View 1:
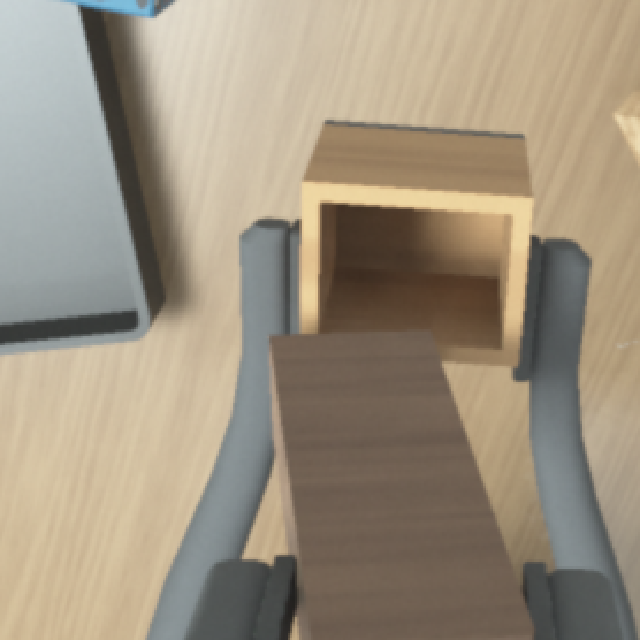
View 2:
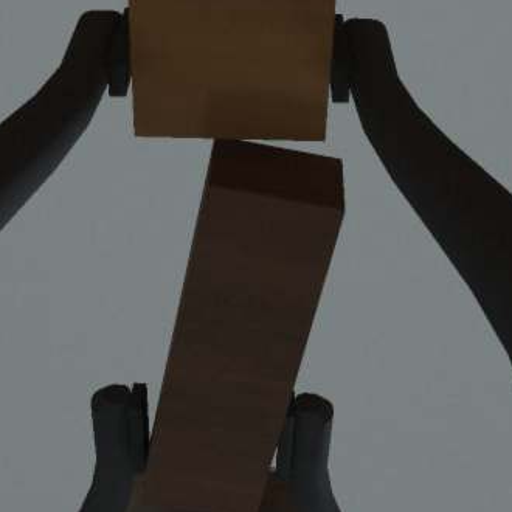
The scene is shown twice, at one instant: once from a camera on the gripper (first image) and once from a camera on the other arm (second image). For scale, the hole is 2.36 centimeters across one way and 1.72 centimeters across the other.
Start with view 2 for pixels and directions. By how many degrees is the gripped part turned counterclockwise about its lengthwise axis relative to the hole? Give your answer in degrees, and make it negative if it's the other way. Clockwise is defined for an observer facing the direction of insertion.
2.0

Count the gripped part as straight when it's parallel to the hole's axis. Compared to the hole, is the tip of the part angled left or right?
Right.

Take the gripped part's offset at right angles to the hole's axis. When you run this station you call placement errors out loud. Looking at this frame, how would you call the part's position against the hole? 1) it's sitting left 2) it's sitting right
2

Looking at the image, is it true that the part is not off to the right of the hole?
No

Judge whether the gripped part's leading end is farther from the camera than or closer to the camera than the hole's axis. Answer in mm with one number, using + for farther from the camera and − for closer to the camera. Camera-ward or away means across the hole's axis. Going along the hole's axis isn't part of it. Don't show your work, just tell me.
-12.6

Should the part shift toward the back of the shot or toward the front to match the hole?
Toward the back

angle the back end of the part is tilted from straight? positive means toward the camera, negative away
+4.0°

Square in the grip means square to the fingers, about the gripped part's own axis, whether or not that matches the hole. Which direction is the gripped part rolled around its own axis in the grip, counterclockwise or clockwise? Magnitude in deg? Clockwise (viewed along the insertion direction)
clockwise, 0.3°

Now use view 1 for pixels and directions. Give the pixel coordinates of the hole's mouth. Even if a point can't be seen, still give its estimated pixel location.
(413, 277)

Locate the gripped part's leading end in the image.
(350, 382)

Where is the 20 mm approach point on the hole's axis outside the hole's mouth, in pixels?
(407, 332)

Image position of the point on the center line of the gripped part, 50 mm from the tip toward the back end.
(400, 600)

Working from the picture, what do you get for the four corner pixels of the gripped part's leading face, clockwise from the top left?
(268, 334), (430, 329), (427, 427), (272, 433)

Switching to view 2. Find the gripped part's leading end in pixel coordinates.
(278, 170)

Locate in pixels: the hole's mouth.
(232, 99)

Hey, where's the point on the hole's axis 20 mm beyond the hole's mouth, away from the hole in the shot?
(230, 200)

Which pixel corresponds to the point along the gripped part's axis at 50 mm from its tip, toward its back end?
(217, 413)

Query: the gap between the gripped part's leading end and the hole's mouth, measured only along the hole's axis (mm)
4.0 mm

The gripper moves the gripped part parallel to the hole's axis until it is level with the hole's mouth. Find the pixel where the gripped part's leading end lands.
(279, 148)

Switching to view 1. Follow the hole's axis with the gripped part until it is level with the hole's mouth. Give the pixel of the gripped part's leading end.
(352, 370)

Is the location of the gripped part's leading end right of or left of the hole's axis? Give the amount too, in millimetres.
left, 5.8 mm

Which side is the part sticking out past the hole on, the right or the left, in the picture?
left
